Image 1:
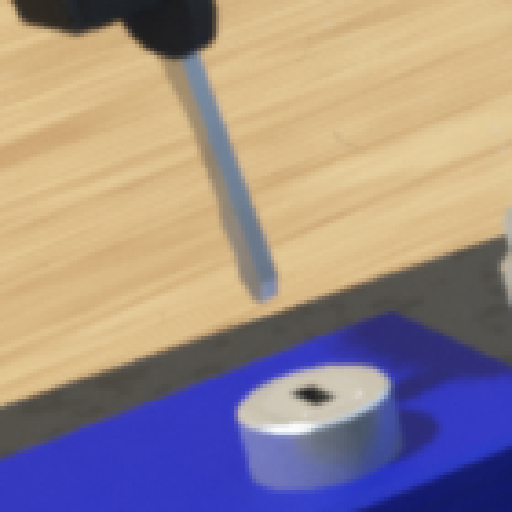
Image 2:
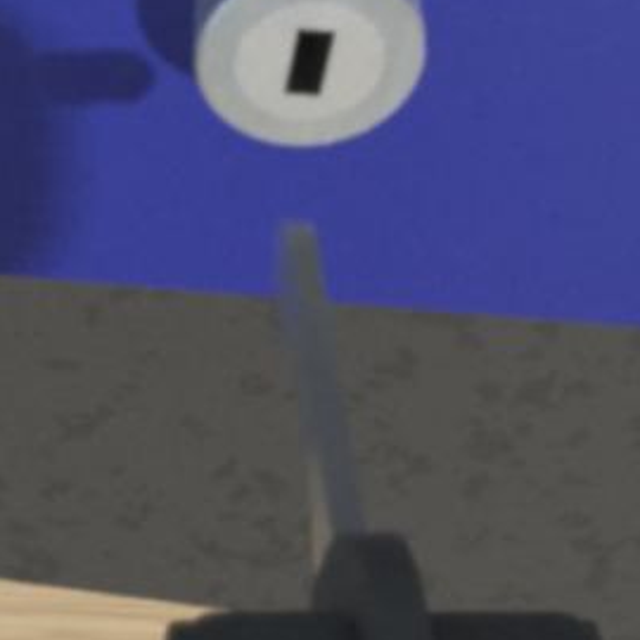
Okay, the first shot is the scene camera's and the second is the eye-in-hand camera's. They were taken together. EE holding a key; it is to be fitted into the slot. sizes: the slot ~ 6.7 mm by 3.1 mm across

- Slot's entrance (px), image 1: (313, 395)
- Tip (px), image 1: (266, 298)
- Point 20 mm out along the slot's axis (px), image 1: (278, 244)
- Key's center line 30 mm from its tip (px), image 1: (185, 73)
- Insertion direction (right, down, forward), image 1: [0.12, 0.92, 0.38]
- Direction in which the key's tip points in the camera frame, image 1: [0.23, 0.90, 0.38]
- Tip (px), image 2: (289, 226)
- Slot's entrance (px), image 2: (309, 62)
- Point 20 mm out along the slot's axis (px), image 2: (322, 230)
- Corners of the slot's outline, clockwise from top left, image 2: (297, 28), (335, 31), (320, 96), (283, 93)
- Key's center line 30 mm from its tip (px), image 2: (338, 536)
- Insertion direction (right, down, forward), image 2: [0.09, -0.75, 0.65]
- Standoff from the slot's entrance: 10.6 mm
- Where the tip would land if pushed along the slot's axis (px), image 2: (284, 141)
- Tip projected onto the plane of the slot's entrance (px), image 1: (284, 377)

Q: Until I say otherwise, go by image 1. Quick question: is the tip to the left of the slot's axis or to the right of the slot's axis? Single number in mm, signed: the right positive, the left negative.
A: -2.9

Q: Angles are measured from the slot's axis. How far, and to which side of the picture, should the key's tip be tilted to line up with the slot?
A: 6° to the left

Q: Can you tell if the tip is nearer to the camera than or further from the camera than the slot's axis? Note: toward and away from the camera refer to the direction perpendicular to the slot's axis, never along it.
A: Further

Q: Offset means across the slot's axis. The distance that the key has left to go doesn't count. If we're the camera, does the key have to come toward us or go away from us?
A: toward us
